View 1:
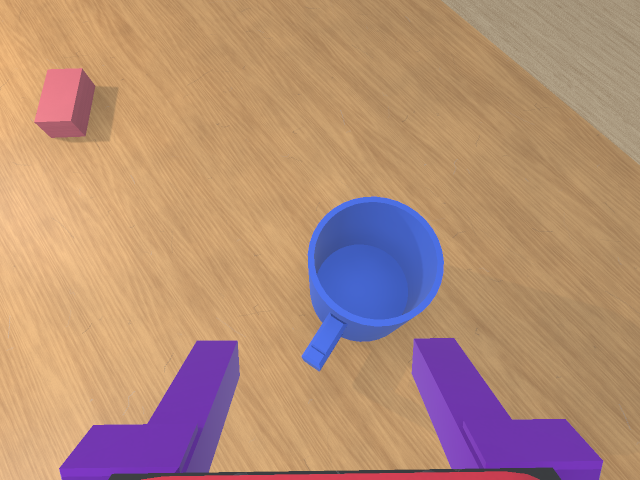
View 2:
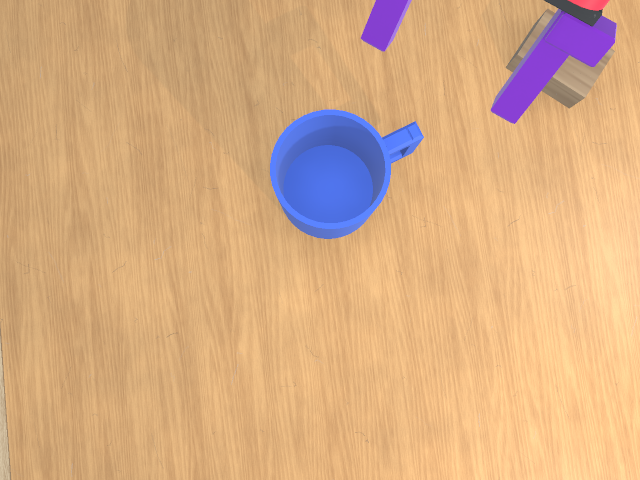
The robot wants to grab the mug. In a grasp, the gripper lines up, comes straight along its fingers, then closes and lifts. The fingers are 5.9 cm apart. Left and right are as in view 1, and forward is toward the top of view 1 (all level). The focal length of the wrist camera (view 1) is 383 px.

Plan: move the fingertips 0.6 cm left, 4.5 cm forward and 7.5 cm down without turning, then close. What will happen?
It's held firmly, and lifts cleanly.

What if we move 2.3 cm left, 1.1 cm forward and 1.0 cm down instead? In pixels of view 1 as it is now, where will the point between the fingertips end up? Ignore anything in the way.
(263, 325)

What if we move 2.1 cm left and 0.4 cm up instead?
(263, 354)

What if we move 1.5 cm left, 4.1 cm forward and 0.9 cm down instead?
(287, 251)

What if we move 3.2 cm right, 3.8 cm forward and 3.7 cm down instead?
(391, 277)

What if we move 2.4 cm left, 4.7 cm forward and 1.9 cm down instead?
(269, 243)

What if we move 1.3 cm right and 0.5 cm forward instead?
(364, 341)

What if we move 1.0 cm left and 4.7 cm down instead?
(302, 362)

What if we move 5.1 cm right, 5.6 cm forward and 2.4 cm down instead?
(436, 231)
